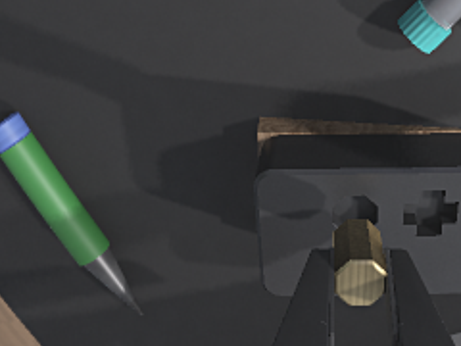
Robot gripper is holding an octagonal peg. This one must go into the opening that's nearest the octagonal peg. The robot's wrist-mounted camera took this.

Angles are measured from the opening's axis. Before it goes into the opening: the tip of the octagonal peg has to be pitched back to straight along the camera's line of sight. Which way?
Toward the lens
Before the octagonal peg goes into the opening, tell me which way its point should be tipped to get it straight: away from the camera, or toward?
Toward
